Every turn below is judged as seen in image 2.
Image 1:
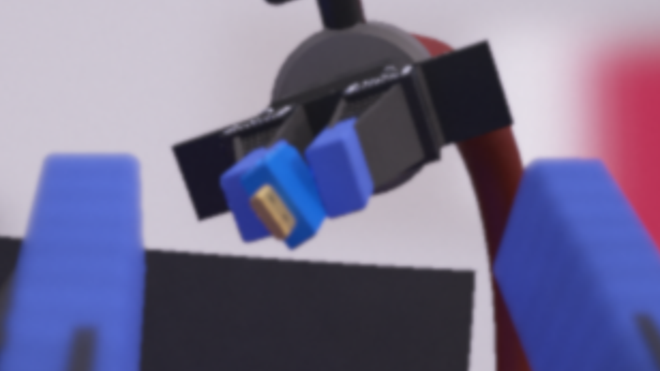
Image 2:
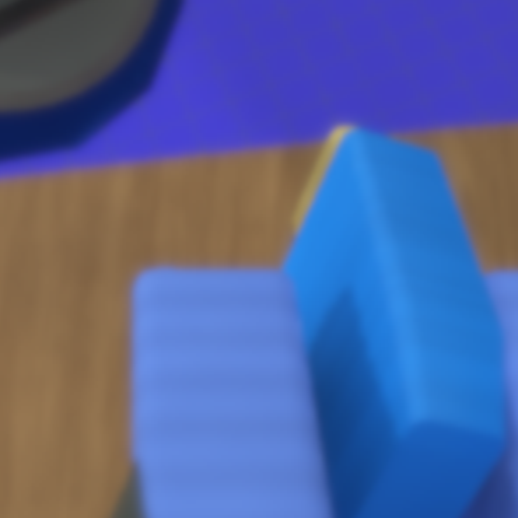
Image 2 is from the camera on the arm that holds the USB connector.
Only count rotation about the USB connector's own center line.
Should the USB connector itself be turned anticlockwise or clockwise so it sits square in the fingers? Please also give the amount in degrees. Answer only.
Anticlockwise, 17 deg
